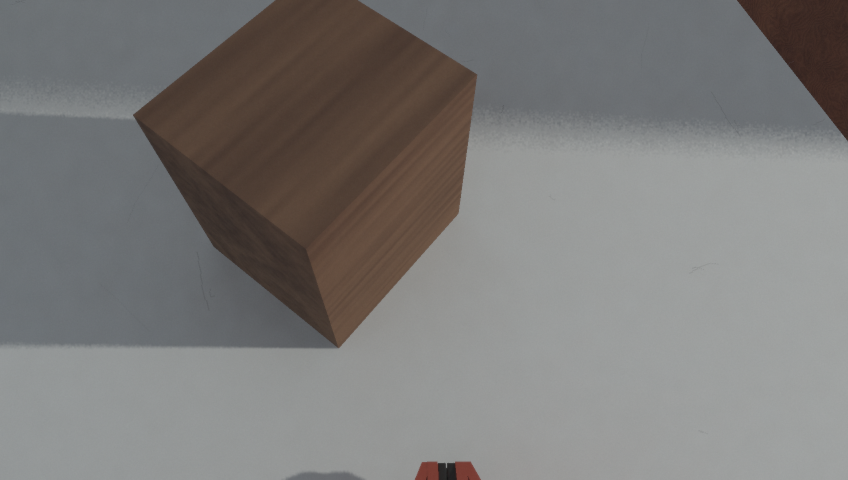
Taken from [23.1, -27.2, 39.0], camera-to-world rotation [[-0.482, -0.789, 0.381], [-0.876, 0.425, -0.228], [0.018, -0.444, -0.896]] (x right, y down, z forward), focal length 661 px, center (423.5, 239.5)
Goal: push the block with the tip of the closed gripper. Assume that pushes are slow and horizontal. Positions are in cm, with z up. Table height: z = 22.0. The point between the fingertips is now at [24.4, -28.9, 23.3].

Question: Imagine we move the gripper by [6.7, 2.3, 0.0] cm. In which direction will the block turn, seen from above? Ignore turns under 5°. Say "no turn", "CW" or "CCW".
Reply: no turn

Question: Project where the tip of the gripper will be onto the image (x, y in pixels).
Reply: [238, 276]
